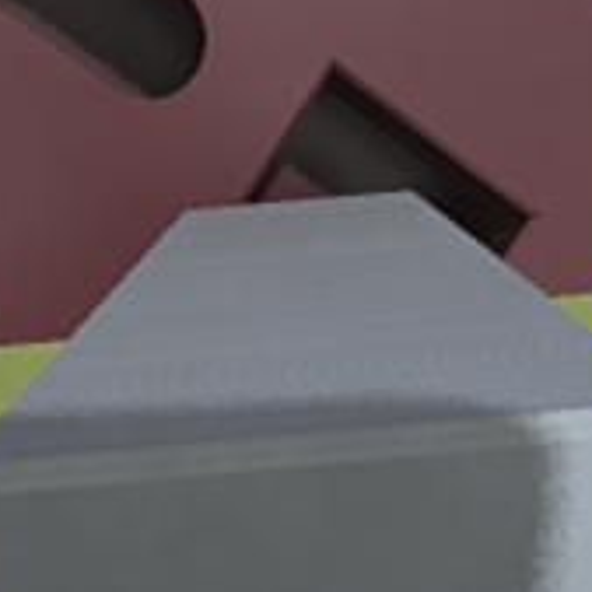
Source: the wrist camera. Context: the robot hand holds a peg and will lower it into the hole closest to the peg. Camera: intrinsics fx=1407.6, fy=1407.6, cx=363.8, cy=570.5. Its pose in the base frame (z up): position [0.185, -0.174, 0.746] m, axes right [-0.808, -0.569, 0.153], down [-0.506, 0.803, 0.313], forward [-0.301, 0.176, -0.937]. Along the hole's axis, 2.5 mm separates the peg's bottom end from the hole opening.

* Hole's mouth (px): [390, 213]
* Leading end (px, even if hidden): [305, 267]
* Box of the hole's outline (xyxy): [241, 67, 533, 349]
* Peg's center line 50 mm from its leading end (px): [311, 340]
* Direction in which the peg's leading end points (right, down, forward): [-0.05, -0.32, 0.95]
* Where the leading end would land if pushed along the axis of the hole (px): [302, 265]
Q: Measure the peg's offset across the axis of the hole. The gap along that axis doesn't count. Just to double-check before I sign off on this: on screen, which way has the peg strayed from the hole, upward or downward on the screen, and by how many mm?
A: Downward, 5.7 mm
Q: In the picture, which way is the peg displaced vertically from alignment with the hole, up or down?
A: Down
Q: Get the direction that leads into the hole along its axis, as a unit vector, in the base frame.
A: [0.00, 0.00, -1.00]
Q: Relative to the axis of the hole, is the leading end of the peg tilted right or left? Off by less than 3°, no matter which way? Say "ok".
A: Right
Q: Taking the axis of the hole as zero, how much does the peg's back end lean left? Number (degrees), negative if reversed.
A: 6
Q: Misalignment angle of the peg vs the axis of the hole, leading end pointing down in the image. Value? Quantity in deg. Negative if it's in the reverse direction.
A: 0
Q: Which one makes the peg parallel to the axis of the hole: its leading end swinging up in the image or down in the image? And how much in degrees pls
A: 0°
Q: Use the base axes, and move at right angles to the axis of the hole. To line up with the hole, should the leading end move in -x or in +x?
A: -x
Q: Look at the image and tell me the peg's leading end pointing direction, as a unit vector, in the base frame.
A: [-0.08, -0.06, -0.99]
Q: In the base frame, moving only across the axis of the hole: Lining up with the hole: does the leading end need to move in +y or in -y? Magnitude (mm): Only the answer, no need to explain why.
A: -y, 10.5 mm
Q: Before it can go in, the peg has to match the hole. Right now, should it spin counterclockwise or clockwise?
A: clockwise
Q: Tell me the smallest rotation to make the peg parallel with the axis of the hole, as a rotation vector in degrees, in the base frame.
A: [3, -5, 0]
